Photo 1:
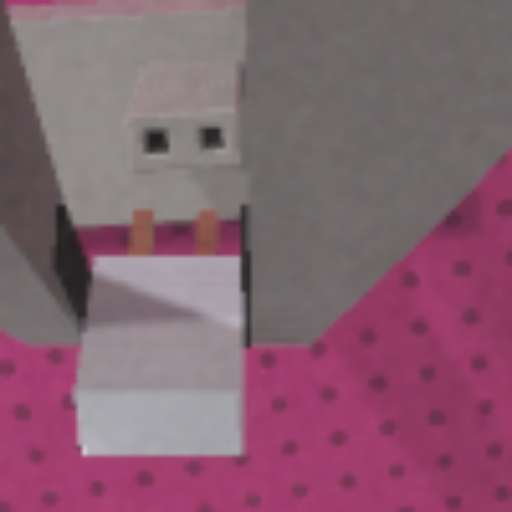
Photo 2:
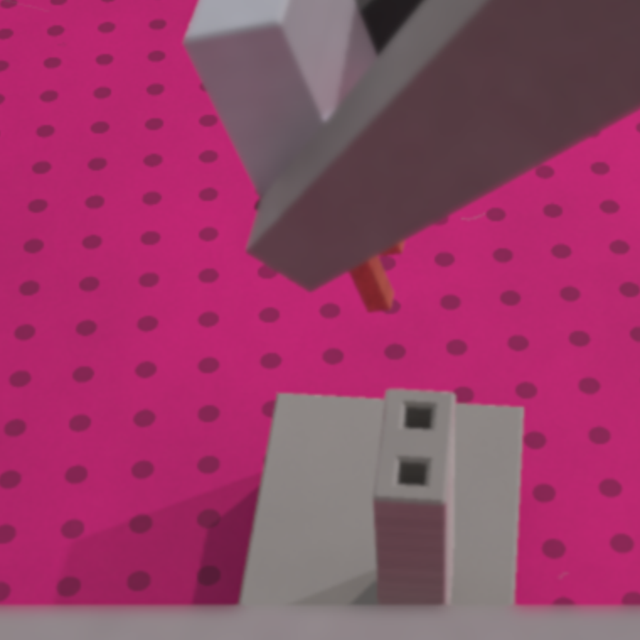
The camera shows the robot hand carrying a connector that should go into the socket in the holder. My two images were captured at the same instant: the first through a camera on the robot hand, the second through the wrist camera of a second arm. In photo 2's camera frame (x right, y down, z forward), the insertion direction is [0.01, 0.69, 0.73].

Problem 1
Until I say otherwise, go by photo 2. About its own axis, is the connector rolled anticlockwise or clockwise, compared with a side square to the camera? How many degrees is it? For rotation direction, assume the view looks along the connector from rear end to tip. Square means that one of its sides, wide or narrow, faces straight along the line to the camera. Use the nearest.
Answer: 25 degrees clockwise
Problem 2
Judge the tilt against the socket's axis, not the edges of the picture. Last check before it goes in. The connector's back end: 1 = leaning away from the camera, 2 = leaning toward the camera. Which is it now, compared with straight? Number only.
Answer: 1
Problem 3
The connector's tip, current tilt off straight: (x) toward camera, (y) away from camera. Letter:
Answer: x
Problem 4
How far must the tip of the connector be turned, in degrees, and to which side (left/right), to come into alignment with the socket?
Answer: 17 degrees, left
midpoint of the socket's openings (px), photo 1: (184, 141)
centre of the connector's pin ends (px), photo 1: (176, 217)
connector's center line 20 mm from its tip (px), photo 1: (168, 319)
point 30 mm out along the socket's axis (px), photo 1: (175, 204)
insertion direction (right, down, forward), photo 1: [-0.01, -0.40, 0.92]
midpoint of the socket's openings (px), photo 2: (415, 443)
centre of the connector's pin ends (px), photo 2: (387, 274)
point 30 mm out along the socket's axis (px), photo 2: (412, 256)
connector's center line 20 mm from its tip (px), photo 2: (319, 124)
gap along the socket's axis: 27.1 mm
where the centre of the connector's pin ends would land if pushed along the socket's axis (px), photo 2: (392, 440)
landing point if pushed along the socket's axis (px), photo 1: (184, 159)
